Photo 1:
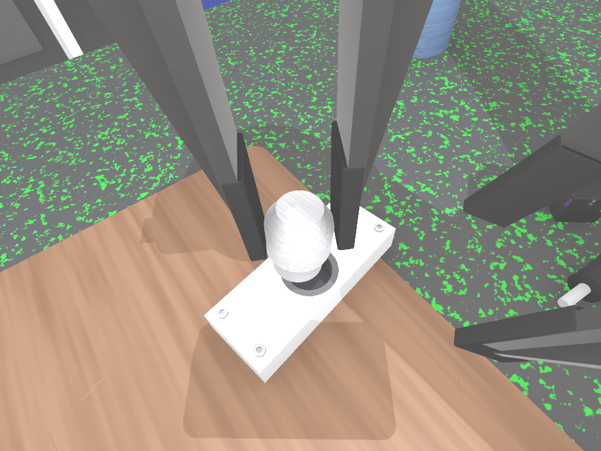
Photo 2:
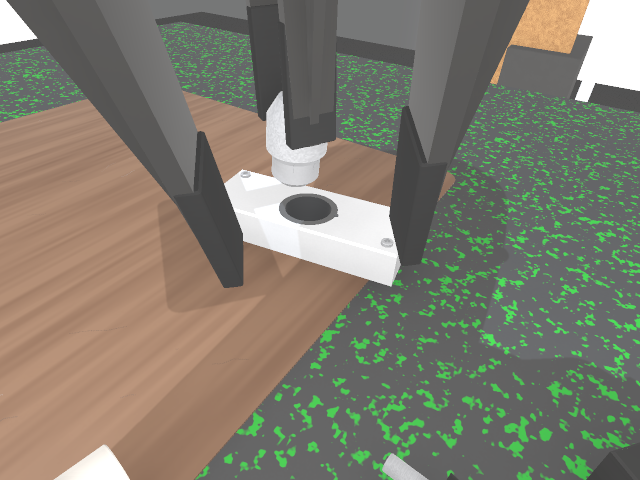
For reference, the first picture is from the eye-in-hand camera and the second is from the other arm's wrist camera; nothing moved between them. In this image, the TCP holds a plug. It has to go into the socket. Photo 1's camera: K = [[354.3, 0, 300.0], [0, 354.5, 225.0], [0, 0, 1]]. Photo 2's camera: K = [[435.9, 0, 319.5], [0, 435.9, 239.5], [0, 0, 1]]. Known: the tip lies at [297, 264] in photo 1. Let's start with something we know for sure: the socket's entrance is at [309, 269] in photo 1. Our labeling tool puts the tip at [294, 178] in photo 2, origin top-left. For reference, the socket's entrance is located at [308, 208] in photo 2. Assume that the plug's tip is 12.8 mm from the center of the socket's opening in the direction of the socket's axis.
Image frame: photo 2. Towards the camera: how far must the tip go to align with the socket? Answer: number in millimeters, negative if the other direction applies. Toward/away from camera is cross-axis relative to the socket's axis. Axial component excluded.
2
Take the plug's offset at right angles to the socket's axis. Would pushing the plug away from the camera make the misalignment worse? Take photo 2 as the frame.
Yes
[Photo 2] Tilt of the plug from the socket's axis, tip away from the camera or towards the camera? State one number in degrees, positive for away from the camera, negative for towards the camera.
5
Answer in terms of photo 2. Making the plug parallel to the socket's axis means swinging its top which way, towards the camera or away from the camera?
away
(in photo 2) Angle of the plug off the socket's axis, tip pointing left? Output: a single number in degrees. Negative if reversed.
2
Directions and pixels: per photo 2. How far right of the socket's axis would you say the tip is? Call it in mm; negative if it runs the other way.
-6
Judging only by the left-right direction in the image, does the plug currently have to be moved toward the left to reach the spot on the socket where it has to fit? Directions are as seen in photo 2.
No
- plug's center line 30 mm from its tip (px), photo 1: [299, 216]
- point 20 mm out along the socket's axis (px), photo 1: [307, 243]
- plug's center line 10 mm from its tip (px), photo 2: [296, 156]
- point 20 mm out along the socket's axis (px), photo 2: [310, 165]
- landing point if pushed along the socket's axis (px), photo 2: [294, 204]
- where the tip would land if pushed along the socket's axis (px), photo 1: [299, 279]
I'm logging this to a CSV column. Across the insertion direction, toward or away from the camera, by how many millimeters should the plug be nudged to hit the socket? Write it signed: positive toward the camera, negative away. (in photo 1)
-4
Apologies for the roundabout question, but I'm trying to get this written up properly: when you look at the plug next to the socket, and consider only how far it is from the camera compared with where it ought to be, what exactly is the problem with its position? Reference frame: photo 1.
It's too close to the camera
